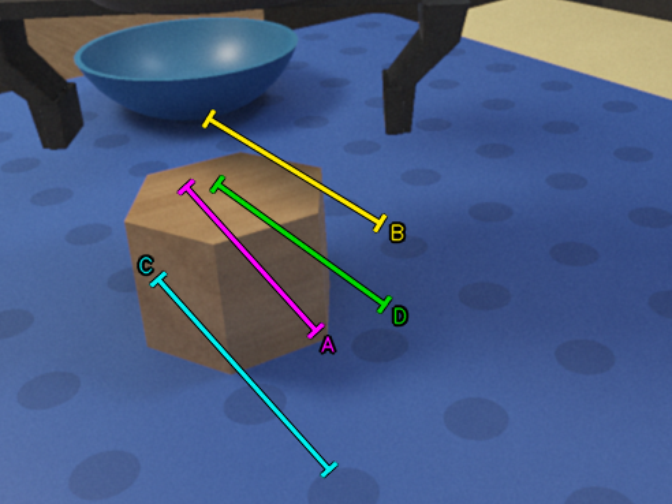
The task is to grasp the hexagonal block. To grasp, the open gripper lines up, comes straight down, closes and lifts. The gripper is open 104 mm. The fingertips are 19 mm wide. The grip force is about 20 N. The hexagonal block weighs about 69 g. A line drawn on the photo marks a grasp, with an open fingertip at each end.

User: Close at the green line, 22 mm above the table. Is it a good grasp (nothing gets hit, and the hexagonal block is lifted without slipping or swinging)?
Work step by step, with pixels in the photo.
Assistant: Open fingertips: [217, 184] and [384, 304]
Way in: clear.
The fingers overlap it by 22 mm from their tips.
Width at the pads: 55 mm
Once gripped, the pads press on it head-on.
Weight: about 69 g
Center of mass: [236, 255], 20 mm horizontally from the middle of where it's gripped
The pads can hold that.
Answer: Yes.
